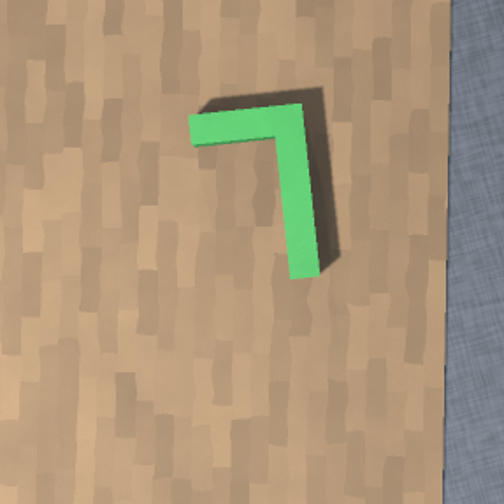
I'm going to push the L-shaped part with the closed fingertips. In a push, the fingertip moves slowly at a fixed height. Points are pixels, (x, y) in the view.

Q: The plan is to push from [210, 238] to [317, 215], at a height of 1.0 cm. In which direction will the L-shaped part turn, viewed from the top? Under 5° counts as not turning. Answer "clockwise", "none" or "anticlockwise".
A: anticlockwise
